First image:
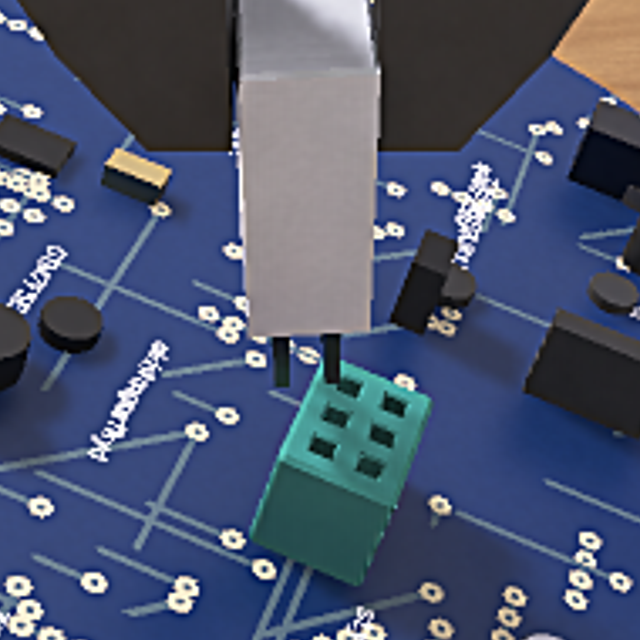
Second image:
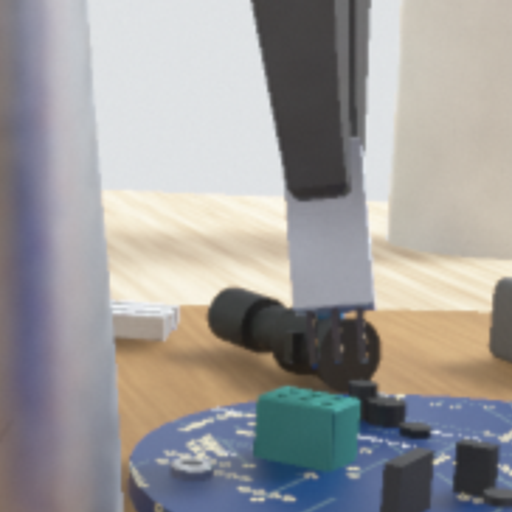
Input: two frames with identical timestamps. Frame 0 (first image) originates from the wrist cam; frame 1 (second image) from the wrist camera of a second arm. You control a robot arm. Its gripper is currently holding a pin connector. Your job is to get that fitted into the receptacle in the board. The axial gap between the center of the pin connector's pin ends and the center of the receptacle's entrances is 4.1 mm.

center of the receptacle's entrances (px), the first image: x=360, y=424
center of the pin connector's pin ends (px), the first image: x=303, y=339
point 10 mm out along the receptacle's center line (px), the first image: x=401, y=322
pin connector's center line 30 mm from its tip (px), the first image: x=303, y=30
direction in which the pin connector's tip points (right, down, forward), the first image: [0.00, 0.67, 0.74]
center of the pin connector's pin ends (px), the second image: x=339, y=363
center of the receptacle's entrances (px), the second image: x=309, y=397
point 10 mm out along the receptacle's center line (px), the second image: x=314, y=326
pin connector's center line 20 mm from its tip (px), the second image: x=328, y=226
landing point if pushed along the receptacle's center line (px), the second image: x=337, y=392
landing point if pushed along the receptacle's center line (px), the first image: x=287, y=380

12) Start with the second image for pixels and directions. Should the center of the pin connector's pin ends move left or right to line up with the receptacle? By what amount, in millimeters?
left, 4 mm

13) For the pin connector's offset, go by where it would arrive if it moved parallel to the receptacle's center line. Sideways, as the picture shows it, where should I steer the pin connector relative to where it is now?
Further left

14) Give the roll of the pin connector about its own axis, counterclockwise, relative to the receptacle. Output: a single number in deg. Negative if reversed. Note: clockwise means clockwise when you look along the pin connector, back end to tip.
+22

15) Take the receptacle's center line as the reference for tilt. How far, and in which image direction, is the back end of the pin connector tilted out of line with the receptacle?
9° to the left

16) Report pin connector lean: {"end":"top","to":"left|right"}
{"end":"top","to":"left"}

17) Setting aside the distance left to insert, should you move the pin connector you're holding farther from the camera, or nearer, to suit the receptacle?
Nearer

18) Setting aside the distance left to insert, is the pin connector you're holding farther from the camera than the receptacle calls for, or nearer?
Farther

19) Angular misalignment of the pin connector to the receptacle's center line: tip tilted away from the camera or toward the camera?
toward

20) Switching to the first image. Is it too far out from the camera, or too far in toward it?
Too far out from the camera, 2 mm.

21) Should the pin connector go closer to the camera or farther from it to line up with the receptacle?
Closer
